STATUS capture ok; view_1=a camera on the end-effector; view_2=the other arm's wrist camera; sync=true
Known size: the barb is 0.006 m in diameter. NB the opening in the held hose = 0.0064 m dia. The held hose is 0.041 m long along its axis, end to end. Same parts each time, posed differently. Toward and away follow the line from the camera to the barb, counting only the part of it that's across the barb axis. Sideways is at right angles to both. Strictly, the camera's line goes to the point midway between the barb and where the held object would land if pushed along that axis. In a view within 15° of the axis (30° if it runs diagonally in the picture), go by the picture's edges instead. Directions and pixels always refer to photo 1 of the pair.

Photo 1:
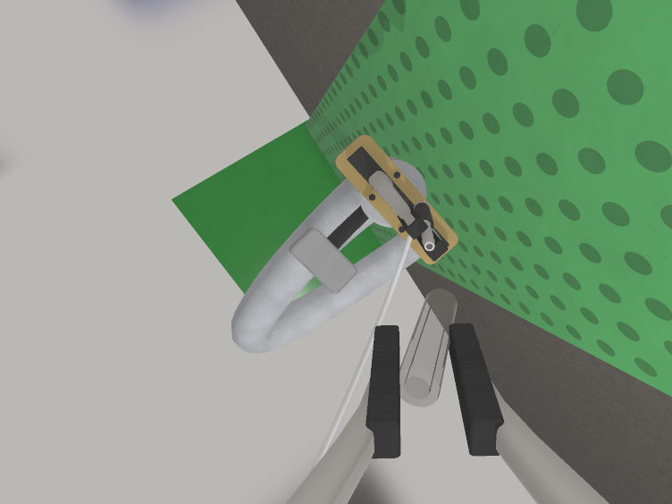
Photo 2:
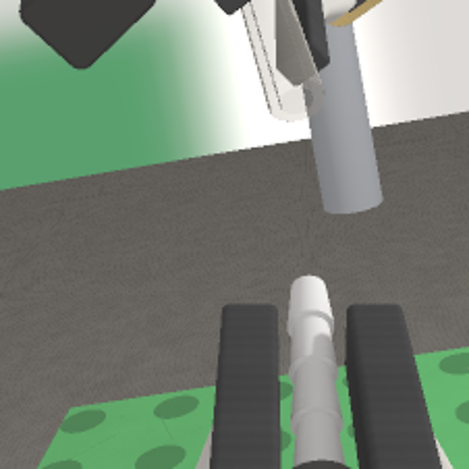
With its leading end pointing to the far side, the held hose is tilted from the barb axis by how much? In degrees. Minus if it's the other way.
4.3
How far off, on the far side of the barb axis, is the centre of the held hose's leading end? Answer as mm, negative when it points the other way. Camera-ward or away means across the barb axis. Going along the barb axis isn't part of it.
0
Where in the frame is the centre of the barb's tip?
(429, 246)
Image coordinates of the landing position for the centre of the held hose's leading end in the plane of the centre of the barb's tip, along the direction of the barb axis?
(429, 246)

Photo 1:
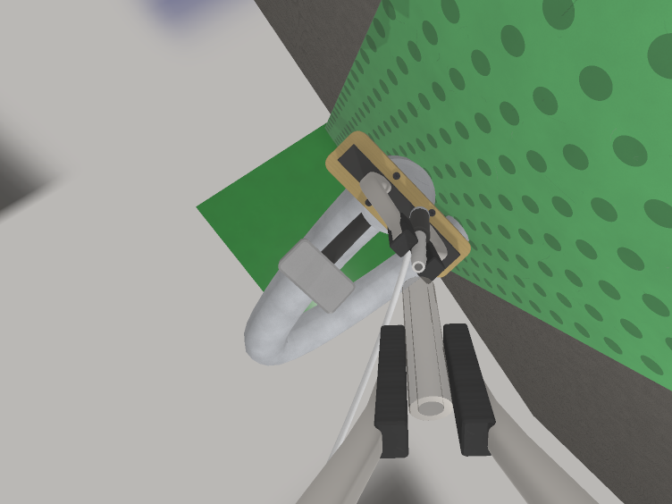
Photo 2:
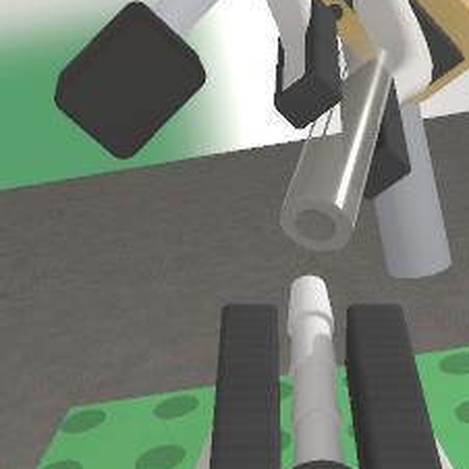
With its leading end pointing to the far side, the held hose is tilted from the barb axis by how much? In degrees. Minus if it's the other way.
-16.0
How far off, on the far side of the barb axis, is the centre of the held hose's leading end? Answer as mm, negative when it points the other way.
2
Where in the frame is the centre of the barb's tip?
(418, 267)
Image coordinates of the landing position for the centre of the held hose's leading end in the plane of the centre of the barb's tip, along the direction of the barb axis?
(418, 271)

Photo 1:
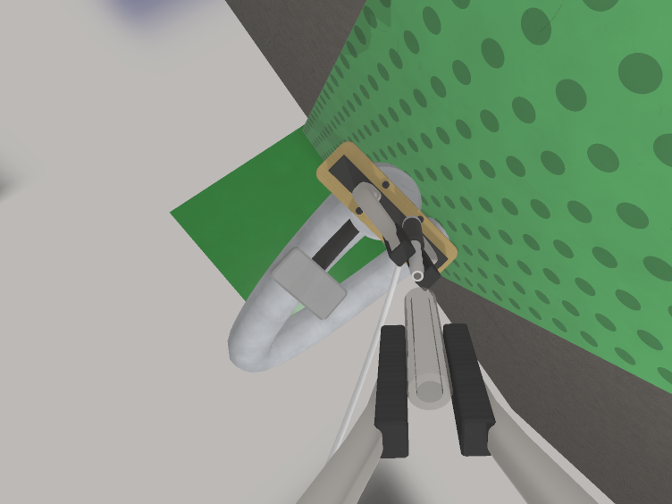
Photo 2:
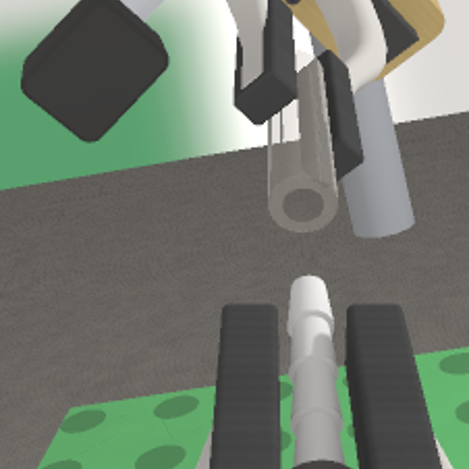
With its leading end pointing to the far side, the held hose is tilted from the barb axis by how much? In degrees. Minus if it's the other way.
0.0
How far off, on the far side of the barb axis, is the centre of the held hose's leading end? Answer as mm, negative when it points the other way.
0
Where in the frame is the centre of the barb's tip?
(417, 276)
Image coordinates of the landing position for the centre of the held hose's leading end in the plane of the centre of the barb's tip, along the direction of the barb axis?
(417, 276)

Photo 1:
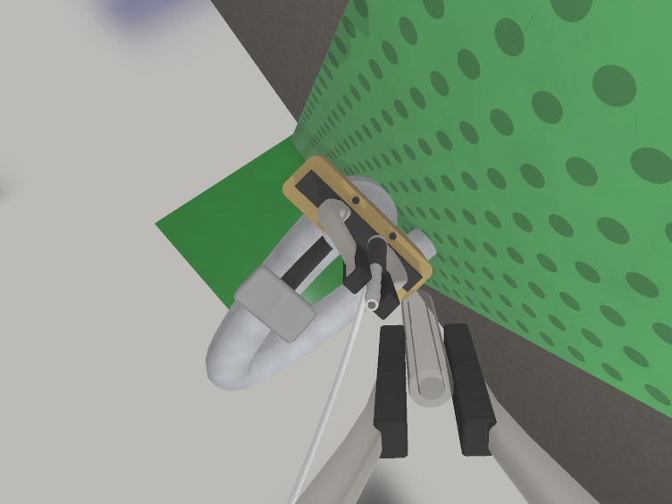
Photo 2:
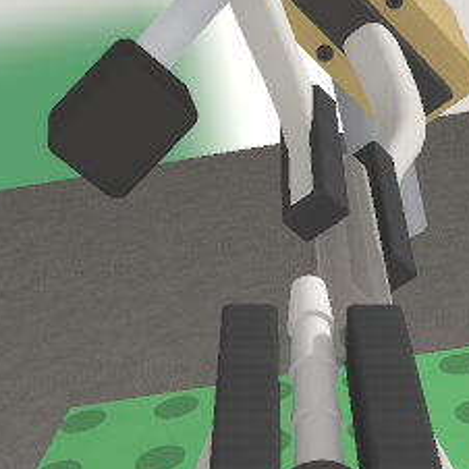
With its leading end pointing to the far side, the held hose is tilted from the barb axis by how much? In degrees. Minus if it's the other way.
1.4
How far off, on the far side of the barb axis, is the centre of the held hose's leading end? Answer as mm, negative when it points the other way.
-4
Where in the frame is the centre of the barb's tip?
(371, 305)
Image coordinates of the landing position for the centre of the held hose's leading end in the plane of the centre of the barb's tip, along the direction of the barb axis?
(415, 295)

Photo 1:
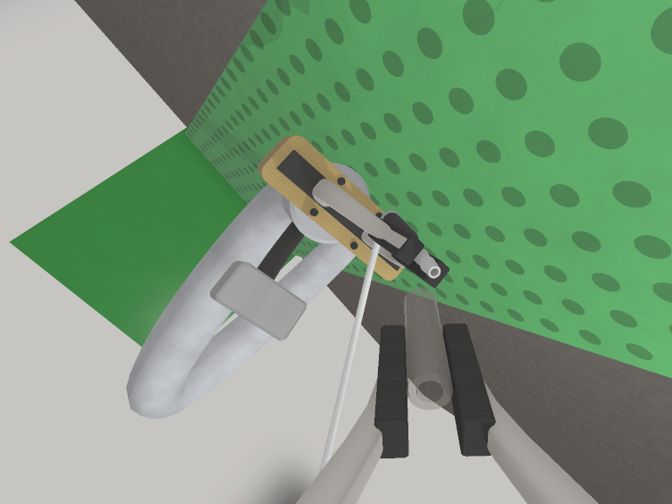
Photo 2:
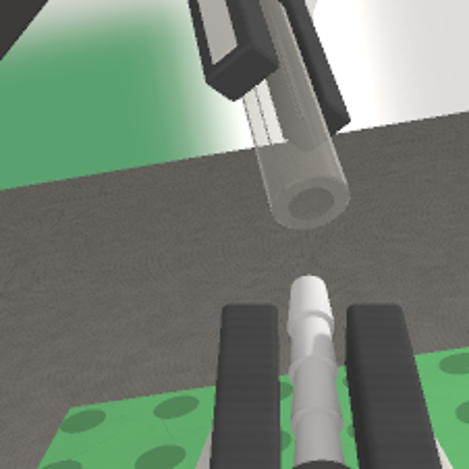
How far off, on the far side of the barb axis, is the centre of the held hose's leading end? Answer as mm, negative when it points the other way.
2
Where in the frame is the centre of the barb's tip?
(434, 272)
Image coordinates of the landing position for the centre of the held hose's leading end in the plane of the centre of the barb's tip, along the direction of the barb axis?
(415, 293)

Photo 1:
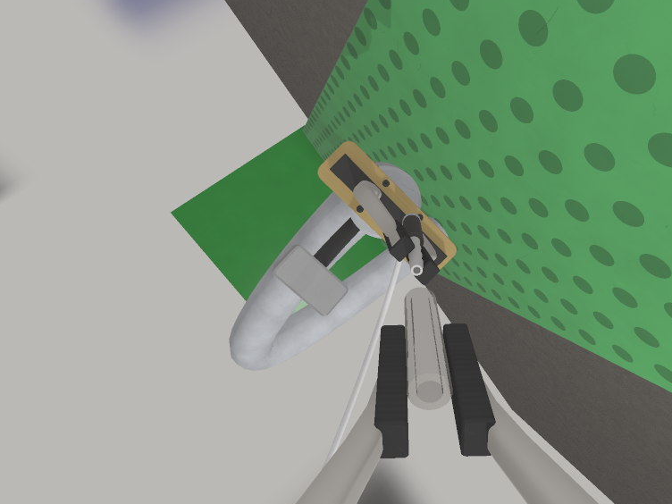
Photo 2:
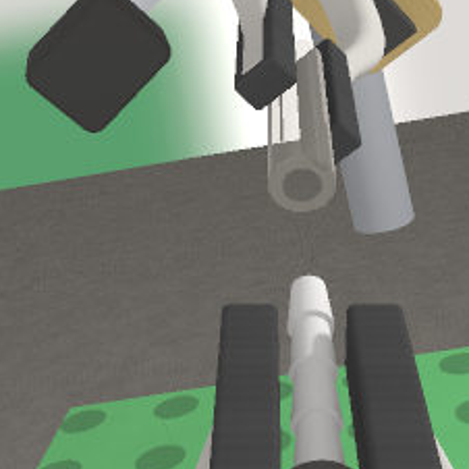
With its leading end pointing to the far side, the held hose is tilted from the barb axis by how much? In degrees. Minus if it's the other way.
0.0
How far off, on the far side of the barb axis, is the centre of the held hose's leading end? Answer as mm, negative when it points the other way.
0
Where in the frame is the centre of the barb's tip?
(416, 270)
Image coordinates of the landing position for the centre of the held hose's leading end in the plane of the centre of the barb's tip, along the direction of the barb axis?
(416, 270)
